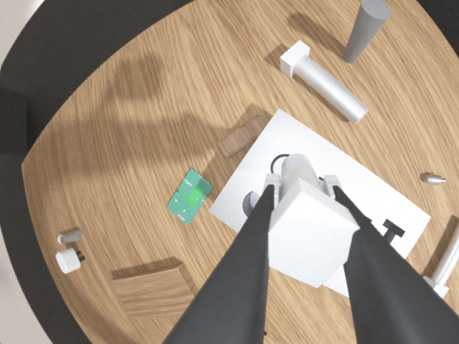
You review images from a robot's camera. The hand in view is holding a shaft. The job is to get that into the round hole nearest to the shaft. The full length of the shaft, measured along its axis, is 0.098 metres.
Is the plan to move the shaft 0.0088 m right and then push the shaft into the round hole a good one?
Not yet. That move goes the wrong way. Tilt the shaft's top 16 deg up in the image, pivoting on its tip. Move the shaft 0.0088 m left. Then guide it straight in.
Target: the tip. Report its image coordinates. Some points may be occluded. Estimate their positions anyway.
[296, 167]
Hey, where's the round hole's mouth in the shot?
[284, 168]
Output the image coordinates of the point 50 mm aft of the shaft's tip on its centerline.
[301, 193]
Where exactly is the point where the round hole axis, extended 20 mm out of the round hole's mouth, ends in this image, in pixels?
[284, 168]
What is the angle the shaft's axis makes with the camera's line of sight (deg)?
16 deg
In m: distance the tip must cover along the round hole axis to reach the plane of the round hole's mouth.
Can't tell exactly from nearly end-on: about 0.0000 to 0.0150 m. A look from the side would help.
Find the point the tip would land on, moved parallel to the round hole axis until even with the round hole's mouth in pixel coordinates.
[296, 167]
